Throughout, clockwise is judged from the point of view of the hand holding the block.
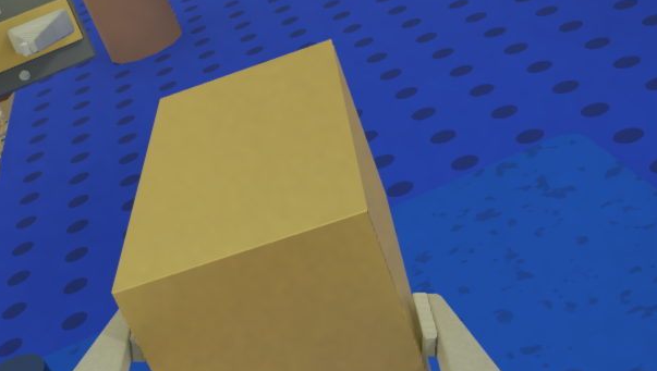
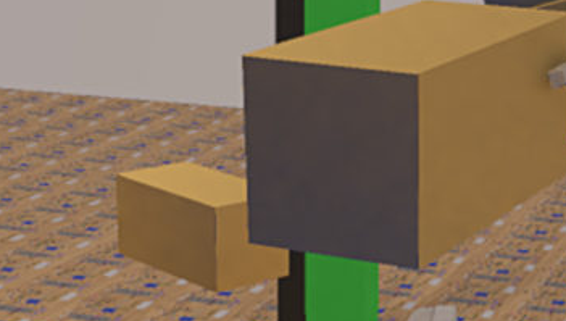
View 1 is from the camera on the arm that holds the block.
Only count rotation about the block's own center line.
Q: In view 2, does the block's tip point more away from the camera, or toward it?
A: toward
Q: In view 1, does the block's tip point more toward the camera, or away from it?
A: away
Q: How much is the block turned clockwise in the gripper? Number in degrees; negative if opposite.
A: -19
